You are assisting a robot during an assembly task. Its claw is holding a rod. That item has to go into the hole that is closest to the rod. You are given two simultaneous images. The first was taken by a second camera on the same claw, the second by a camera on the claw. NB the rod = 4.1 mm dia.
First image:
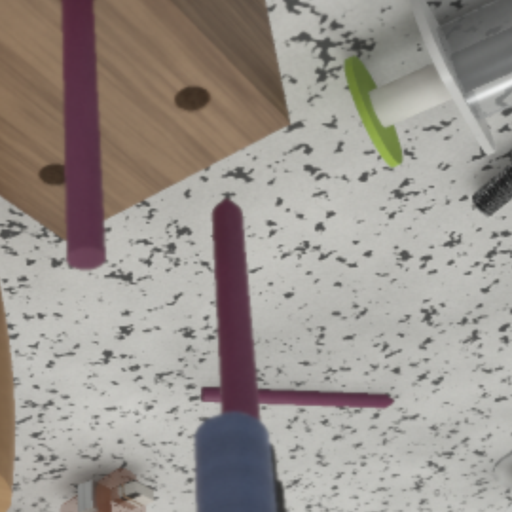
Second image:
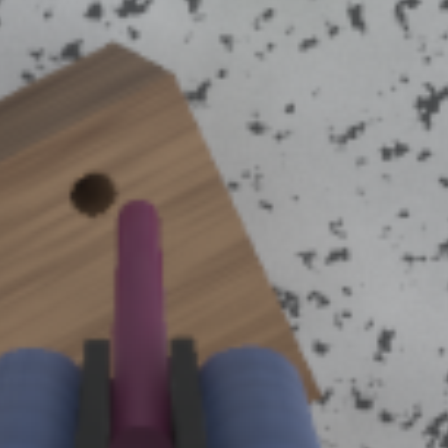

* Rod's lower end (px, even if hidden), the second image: (138, 212)
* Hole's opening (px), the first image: (192, 99)
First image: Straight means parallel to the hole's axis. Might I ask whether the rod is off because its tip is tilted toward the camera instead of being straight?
No
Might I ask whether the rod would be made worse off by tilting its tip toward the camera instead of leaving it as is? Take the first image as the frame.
No
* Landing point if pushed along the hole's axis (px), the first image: (211, 96)
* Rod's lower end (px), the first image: (226, 202)
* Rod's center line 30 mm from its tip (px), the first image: (237, 368)
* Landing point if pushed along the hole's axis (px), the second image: (94, 171)
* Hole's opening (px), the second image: (93, 195)
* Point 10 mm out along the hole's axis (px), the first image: (198, 150)
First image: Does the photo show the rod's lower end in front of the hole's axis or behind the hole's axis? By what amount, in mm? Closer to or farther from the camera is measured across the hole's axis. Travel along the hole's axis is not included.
0.0 mm
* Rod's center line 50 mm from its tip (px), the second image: (140, 419)
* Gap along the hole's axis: 19.8 mm
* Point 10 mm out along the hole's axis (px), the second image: (114, 216)
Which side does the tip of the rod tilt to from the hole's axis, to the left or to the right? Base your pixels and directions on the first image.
Right
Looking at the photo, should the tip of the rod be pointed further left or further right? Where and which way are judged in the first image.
It should be pointed further left.
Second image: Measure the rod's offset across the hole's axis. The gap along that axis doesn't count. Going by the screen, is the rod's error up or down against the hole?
The error is up on the screen.
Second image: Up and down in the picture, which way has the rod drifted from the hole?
Up
